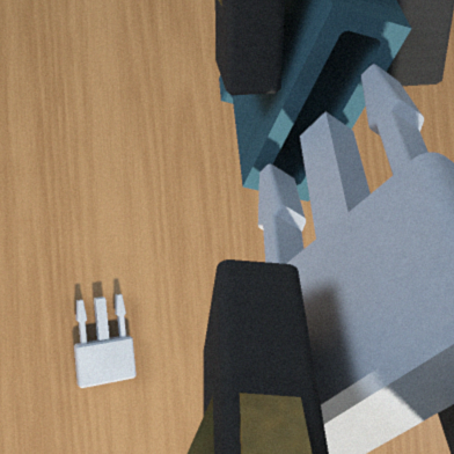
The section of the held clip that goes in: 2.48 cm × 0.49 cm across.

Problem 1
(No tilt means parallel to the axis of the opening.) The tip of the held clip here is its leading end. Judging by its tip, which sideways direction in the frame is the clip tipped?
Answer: Right
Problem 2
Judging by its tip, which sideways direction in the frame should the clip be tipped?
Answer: Left
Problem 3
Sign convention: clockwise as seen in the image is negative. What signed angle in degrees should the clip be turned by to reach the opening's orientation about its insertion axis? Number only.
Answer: 19
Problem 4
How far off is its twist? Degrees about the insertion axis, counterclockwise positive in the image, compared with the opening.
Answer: -19
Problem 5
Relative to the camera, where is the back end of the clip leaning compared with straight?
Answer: Toward the camera
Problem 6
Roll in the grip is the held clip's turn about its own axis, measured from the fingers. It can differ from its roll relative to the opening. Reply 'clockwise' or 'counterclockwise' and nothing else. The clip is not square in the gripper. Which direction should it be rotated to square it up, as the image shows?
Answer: counterclockwise
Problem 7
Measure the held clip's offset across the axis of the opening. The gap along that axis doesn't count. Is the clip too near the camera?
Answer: No
